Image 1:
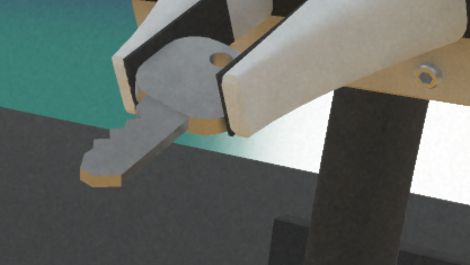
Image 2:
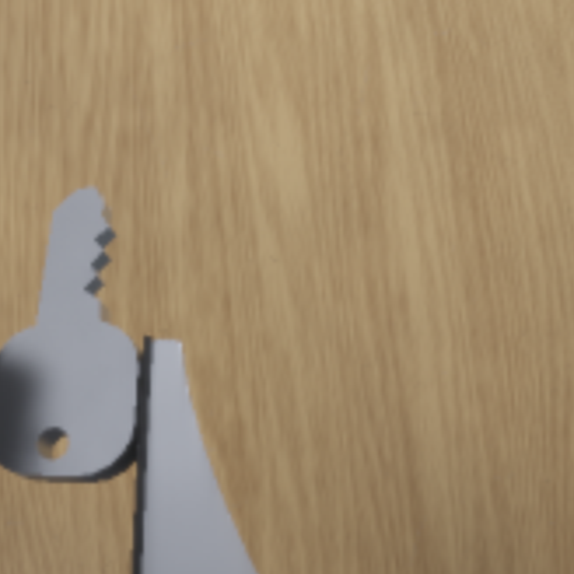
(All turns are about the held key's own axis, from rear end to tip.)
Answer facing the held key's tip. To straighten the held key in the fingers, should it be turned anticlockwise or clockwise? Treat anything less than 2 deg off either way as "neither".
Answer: anticlockwise
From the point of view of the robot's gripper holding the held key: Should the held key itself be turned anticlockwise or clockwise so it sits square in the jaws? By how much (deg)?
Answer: 18.8 deg clockwise
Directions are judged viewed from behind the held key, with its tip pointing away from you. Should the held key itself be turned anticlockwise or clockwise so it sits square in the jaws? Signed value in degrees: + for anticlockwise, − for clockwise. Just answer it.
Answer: -18.8
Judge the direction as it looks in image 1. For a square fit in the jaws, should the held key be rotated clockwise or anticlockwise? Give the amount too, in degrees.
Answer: 18.8 deg anticlockwise
